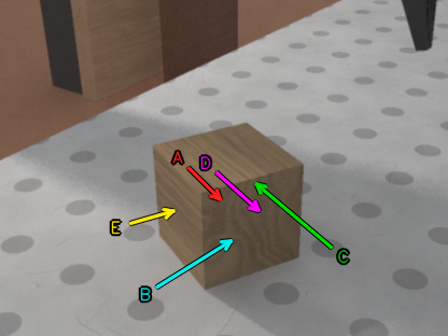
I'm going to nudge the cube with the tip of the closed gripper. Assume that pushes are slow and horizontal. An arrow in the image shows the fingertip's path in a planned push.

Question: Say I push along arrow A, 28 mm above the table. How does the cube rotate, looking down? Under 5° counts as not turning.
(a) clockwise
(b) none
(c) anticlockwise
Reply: b
